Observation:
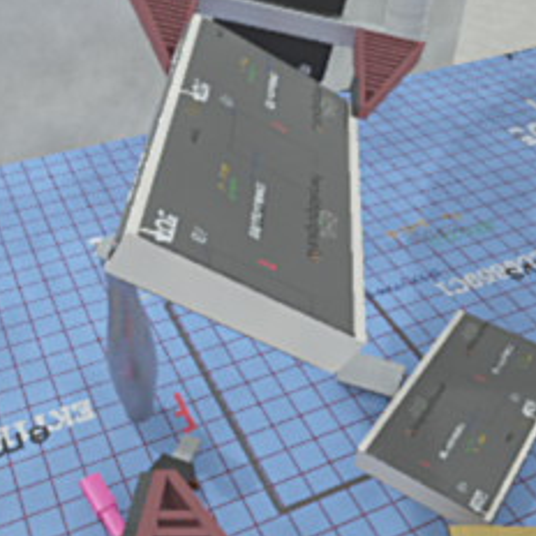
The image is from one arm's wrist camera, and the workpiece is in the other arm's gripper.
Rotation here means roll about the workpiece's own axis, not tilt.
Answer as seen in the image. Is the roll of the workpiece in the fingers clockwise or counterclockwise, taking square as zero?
clockwise
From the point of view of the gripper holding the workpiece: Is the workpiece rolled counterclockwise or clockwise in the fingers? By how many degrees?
counterclockwise, 19 deg
